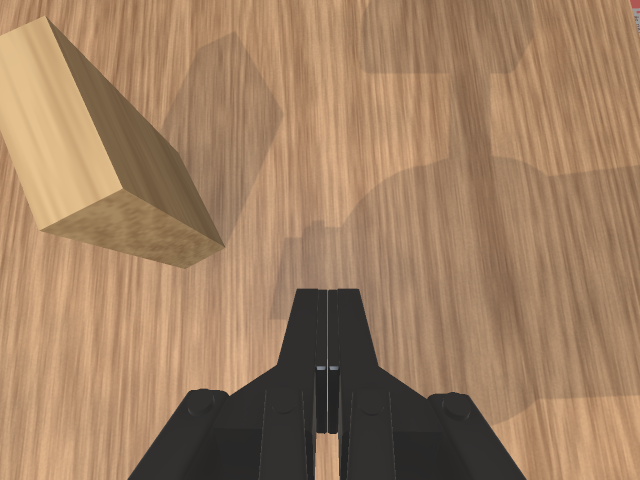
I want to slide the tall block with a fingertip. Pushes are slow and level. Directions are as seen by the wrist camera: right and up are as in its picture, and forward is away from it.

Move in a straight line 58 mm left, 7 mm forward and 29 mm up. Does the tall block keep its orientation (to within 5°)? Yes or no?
No

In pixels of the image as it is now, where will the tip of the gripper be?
[143, 224]

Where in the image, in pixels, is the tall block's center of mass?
[134, 177]

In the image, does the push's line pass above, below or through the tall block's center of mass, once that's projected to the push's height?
Below it
